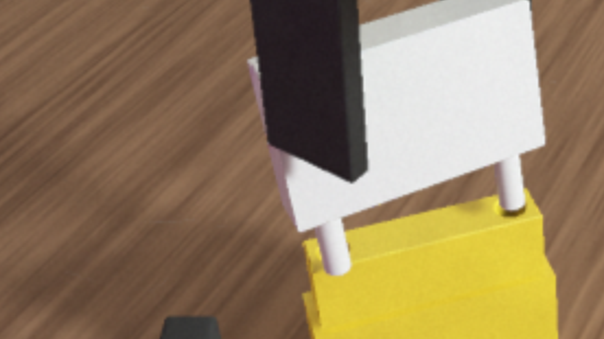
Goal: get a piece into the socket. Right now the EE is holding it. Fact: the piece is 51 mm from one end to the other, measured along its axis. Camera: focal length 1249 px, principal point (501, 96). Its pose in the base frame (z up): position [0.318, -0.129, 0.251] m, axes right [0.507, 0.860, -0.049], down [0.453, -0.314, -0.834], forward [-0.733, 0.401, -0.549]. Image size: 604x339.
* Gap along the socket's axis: 3.8 mm
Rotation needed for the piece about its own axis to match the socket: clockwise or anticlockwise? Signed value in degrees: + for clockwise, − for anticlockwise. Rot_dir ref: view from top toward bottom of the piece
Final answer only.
7.6
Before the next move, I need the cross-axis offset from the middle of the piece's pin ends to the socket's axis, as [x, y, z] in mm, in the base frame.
[-7.2, 2.4, 0.0]
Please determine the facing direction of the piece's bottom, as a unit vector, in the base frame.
[0.08, 0.03, -1.00]
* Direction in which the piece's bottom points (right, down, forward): [0.11, 0.86, 0.50]
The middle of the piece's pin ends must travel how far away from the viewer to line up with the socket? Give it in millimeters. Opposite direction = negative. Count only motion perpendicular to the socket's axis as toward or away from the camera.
7.6
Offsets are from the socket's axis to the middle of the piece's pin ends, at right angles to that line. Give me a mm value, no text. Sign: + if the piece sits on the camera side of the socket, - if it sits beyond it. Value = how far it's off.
7.6
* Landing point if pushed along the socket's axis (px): (428, 249)
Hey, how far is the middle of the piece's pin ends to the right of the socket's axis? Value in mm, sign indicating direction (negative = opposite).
0.7
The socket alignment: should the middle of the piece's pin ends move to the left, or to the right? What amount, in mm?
0.7 mm left
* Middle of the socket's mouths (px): (423, 228)
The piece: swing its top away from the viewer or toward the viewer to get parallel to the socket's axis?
Toward
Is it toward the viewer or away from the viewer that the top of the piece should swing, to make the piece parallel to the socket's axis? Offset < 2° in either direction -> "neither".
Toward
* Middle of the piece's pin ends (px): (427, 236)
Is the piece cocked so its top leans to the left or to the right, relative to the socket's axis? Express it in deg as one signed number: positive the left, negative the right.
3.3
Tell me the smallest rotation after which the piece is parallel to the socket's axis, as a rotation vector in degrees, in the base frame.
[-2, 5, 0]
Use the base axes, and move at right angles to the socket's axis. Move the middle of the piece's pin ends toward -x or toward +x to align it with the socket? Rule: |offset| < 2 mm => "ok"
-x
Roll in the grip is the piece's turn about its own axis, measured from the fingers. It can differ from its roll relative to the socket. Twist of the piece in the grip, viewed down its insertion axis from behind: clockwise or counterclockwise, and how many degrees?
Clockwise 30.2°
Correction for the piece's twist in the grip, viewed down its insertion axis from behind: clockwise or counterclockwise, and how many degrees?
Counterclockwise 30.2°
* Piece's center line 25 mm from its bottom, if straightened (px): (417, 142)
